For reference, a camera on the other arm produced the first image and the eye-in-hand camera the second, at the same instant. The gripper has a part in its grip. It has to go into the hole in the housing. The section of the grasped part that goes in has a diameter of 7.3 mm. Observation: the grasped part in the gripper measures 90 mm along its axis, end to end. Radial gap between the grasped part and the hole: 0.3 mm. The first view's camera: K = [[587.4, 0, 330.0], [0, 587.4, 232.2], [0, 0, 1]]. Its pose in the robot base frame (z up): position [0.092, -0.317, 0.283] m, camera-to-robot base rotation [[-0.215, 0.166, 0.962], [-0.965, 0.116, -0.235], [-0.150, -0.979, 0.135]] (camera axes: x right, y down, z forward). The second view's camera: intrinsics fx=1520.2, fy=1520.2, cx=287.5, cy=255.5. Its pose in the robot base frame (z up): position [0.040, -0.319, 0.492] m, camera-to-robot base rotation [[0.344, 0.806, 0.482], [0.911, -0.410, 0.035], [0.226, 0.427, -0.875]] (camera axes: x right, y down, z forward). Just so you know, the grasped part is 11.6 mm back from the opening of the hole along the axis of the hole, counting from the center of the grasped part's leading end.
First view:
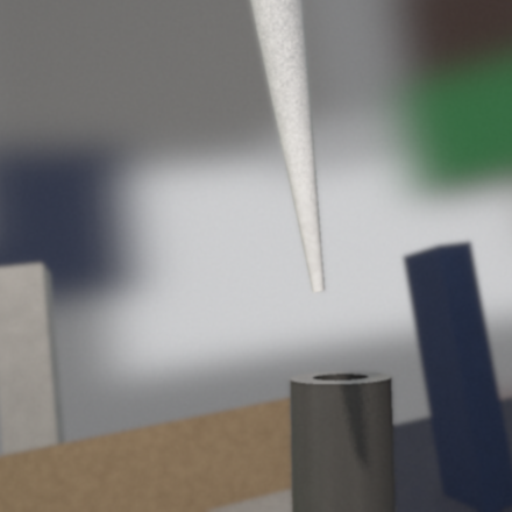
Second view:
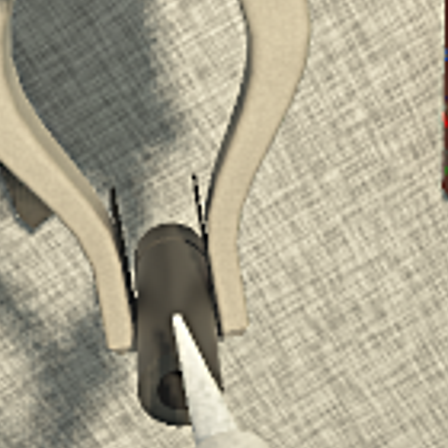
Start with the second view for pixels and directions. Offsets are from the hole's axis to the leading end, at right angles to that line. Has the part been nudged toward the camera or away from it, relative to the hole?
Toward it
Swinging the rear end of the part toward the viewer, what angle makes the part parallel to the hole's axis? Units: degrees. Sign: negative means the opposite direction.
0
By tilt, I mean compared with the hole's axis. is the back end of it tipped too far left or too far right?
right
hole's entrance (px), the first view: (340, 377)
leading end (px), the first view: (318, 292)
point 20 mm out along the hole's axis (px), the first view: (337, 235)
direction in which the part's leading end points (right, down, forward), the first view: [0.15, 0.98, -0.13]
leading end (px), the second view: (176, 318)
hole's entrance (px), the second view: (180, 390)
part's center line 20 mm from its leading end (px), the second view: (198, 383)
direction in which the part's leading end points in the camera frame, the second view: [-0.22, -0.42, 0.88]
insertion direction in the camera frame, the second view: [-0.10, -0.44, 0.89]
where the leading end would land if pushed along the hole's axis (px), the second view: (174, 284)
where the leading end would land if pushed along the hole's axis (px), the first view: (321, 400)
